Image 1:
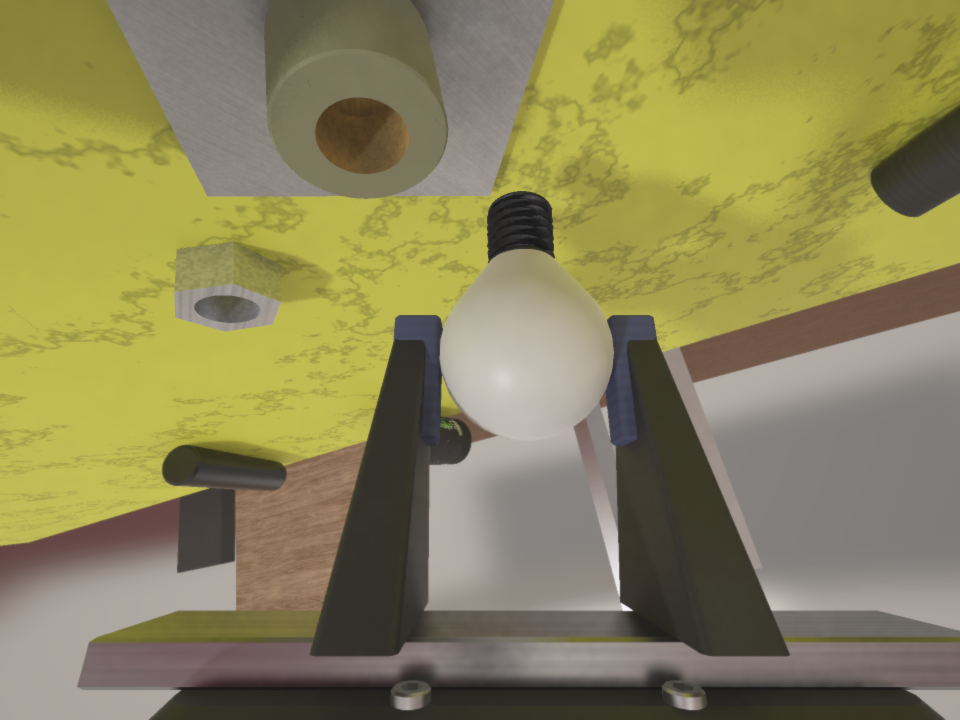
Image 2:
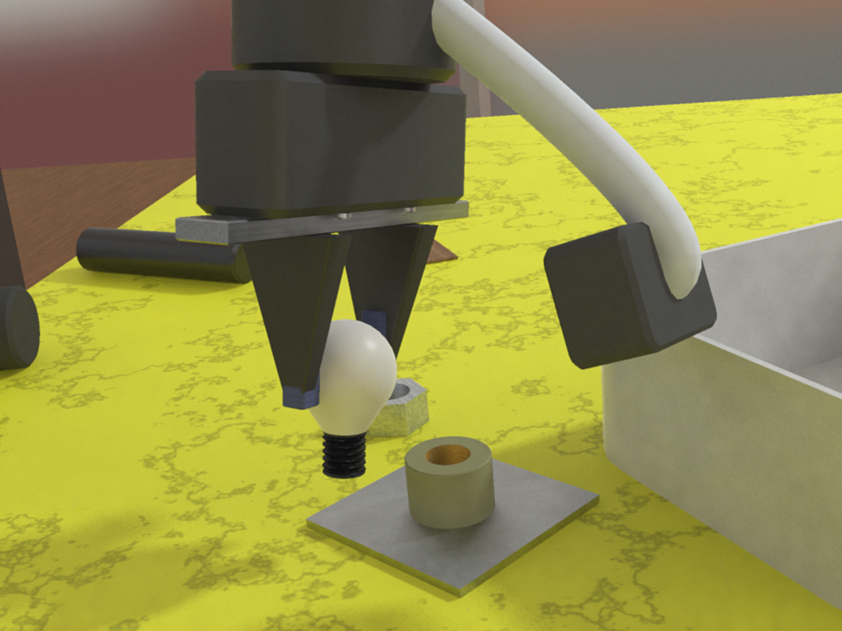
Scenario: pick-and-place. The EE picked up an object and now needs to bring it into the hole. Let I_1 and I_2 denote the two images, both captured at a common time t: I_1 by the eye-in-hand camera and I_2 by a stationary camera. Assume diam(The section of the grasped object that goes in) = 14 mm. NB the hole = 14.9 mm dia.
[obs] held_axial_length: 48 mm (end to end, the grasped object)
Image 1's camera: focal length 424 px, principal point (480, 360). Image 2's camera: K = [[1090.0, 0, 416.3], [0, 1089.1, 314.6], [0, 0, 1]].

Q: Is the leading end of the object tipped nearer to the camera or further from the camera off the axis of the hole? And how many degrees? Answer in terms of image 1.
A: Further, 1°

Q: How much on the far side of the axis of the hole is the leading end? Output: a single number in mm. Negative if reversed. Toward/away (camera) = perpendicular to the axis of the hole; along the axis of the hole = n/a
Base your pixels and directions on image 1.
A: +23.8
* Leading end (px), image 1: (519, 212)
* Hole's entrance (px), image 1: (363, 139)
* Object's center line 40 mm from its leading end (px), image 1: (526, 393)
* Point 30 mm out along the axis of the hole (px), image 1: (385, 300)
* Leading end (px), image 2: (343, 472)
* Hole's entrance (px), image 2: (447, 454)
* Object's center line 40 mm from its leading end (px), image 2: (345, 346)
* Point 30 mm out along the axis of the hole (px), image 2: (440, 368)
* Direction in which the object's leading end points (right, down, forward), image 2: [-0.02, 0.99, 0.17]
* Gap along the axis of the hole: 2.6 mm
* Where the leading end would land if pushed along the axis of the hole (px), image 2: (344, 479)
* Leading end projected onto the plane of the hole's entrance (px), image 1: (516, 202)
